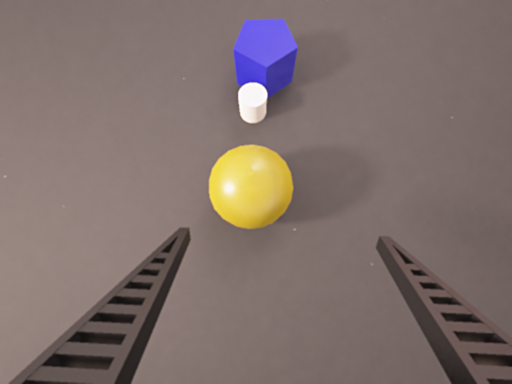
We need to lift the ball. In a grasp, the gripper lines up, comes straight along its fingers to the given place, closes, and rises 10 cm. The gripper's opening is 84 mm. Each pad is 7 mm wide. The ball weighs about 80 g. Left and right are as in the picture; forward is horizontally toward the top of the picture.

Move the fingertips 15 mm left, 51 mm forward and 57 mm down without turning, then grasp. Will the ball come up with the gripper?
Yes.
